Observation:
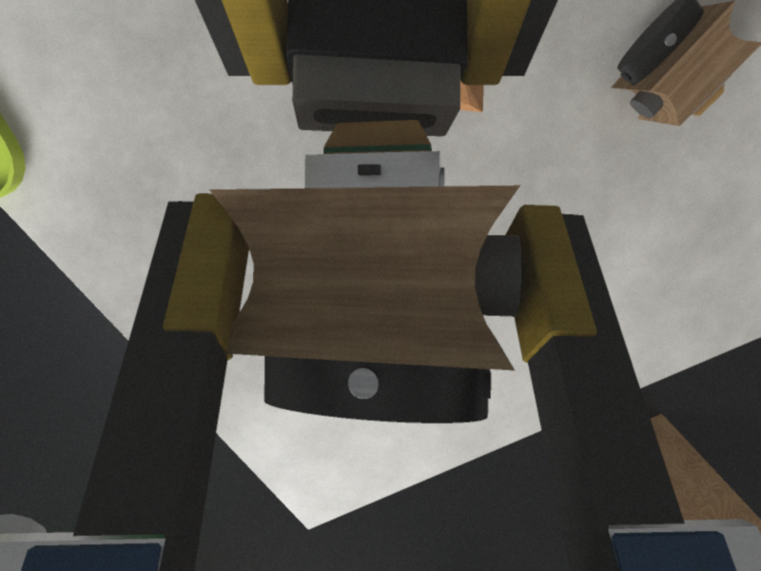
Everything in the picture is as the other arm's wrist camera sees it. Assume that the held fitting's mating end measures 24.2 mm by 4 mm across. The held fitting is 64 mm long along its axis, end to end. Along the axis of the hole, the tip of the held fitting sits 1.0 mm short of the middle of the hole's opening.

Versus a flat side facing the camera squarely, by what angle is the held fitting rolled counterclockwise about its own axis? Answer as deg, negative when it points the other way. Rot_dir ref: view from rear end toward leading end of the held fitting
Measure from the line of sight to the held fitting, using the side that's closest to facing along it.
11
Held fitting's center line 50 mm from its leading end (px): (372, 345)
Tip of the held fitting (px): (377, 123)
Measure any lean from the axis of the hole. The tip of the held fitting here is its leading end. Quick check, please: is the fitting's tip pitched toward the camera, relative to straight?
Yes
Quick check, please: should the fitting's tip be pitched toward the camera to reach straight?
No
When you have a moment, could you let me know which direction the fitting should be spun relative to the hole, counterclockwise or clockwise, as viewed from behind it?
Clockwise
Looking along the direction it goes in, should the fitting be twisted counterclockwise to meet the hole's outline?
No.
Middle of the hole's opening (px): (375, 119)
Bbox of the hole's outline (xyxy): [313, 109, 435, 128]
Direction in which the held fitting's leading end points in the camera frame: [0.02, -1.00, -0.02]
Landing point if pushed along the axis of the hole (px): (377, 119)
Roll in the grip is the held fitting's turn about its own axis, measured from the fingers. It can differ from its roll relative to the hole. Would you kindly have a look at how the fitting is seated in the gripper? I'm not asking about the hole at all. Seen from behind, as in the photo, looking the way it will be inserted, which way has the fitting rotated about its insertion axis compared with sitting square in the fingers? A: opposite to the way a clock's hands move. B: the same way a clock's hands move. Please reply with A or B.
A
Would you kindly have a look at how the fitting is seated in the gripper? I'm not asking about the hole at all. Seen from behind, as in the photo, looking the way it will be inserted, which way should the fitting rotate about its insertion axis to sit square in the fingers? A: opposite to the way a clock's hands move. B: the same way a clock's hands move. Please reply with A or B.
B
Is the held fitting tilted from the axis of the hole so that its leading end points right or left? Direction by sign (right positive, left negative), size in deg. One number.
0
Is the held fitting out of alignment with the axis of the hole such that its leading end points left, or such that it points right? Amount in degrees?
0°
